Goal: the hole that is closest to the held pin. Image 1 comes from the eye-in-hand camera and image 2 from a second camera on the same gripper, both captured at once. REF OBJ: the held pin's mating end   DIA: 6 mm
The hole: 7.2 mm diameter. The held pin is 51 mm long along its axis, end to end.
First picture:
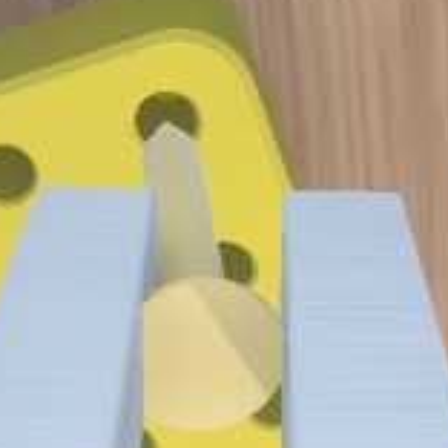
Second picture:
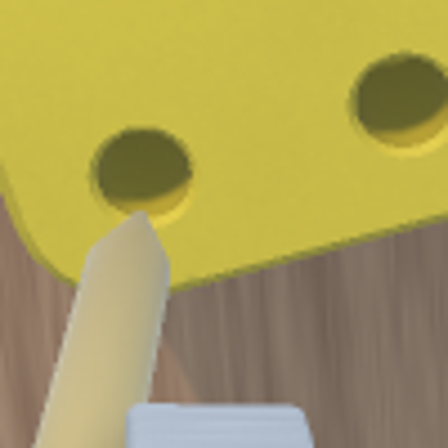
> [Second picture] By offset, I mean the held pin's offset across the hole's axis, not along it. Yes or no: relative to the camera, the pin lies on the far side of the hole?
Yes
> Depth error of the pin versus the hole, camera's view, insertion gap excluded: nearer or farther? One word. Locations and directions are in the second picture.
farther
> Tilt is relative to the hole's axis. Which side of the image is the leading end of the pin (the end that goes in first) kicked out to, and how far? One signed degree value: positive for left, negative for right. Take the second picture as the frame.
-3°
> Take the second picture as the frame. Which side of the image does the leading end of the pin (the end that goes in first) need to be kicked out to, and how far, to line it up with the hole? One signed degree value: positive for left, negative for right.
3°
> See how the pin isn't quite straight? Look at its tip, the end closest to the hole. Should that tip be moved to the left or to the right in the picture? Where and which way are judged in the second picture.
Left
